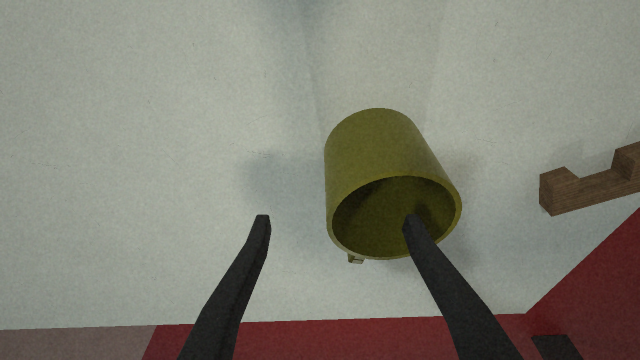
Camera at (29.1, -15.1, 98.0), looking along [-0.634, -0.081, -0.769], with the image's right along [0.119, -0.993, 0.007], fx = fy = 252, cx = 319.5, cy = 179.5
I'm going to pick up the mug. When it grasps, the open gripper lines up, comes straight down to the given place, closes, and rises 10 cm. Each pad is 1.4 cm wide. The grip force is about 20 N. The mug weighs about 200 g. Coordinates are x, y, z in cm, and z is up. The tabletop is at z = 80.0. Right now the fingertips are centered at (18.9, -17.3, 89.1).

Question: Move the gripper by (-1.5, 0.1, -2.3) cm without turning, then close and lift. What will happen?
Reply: It's held firmly, and lifts cleanly.

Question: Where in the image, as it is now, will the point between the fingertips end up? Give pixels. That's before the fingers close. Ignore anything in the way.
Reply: (330, 210)

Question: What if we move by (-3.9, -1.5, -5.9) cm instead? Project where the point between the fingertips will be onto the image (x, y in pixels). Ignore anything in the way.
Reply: (343, 200)

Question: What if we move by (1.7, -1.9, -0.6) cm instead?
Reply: (379, 195)
